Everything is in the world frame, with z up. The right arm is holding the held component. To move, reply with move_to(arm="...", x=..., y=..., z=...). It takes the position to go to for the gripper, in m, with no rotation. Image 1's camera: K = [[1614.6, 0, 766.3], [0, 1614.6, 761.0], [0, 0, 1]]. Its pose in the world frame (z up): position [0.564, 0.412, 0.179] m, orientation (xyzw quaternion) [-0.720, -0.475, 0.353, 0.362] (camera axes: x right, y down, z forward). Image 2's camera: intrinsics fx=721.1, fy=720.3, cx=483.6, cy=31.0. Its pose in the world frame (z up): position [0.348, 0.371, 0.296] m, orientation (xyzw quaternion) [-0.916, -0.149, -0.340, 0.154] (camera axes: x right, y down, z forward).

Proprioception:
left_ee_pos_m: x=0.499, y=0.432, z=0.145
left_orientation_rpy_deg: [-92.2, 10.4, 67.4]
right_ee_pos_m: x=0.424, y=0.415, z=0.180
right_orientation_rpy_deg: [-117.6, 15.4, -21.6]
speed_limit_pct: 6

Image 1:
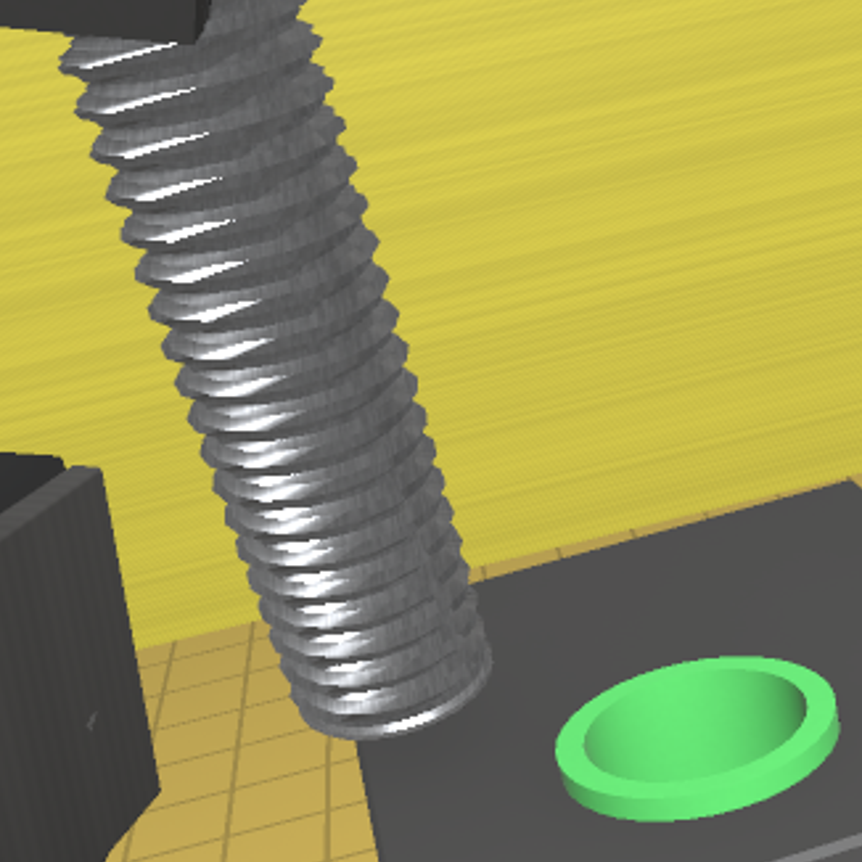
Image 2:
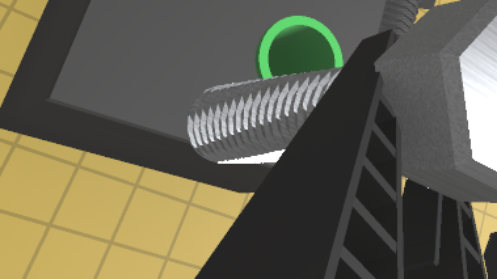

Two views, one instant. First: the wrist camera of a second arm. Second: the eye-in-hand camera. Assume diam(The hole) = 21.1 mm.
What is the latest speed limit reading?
6%
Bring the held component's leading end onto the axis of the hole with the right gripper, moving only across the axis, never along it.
move_to(arm="right", x=0.442, y=0.440, z=0.180)
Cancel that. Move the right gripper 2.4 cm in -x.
move_to(arm="right", x=0.400, y=0.415, z=0.180)
